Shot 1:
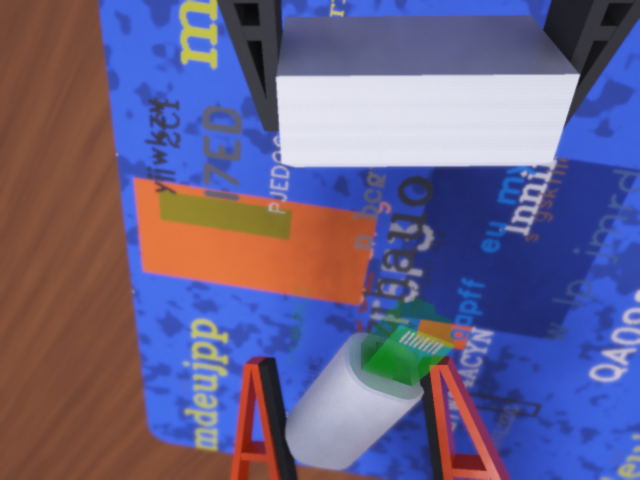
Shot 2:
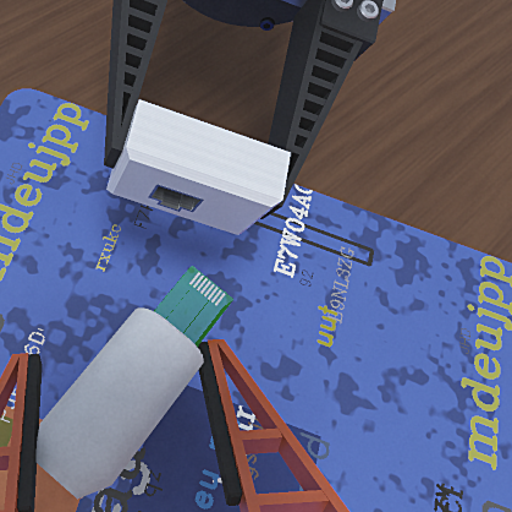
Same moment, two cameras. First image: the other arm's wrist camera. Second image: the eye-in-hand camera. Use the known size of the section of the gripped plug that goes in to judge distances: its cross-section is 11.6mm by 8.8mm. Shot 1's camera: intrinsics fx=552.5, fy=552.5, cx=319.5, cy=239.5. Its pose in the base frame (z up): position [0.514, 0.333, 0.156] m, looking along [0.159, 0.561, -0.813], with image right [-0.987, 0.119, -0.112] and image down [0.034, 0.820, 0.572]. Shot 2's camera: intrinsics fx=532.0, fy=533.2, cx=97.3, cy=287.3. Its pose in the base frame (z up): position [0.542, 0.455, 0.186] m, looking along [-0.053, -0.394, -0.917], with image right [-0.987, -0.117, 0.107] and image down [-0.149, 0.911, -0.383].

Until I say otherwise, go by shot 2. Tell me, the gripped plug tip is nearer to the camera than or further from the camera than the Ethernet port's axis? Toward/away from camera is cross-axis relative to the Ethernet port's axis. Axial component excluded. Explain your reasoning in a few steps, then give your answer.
Shot 2: leading end at [208, 285], Ethernet port at [175, 198]
Shot 1: leading end at [426, 321], Ethernet port at [387, 130]
Let g be the gap along the axis, d the offset away from shot 2's camera, and s the offset to the right in shot 2
s ≈ 12.3 mm
In shot 2 it looks 17.2 mm out along the axis: 0.88 g + 0.48 d - 0.02 s = 17.2
In shot 1 it looks 34.1 mm out along the axis: 0.87 g - 0.49 d + 0.07 s = 34.1
Solving: g = 28.9 mm, d = -16.6 mm
=> nearer
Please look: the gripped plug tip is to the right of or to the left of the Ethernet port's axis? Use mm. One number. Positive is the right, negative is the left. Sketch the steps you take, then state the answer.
Leading end at [208, 285], Ethernet port at [175, 198]
Gap along the axis ≈ 29.0 mm
Pushed straight in, it lands at [230, 174]
Its miss has a component of 48.6 px to the right
Scale that way ≈ 3.95 px/mm
Offset = 48.6 / 3.95 = 12.3 mm
=> 12.3
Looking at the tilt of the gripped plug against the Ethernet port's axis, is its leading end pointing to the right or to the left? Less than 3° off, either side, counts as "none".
right
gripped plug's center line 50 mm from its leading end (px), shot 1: [315, 443]
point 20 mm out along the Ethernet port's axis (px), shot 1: [380, 219]
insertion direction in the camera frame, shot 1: [-0.01, -0.76, -0.66]
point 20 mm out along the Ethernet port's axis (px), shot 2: [159, 265]
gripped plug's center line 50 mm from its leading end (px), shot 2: [62, 469]
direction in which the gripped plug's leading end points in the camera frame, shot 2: [0.63, -0.71, 0.30]
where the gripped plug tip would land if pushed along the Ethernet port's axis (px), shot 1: [449, 194]
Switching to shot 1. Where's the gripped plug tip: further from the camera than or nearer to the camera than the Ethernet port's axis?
nearer
